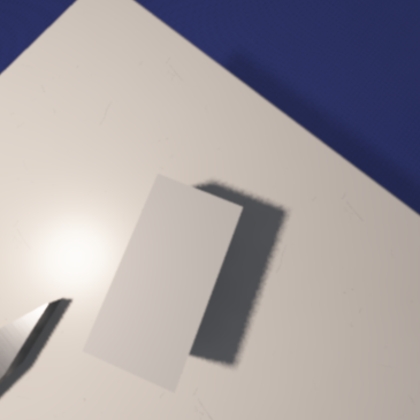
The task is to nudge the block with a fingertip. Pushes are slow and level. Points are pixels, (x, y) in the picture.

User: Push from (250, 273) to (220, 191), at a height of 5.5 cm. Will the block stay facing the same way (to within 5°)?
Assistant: No.

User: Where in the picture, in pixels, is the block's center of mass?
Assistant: (168, 272)

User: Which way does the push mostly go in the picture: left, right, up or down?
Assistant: up
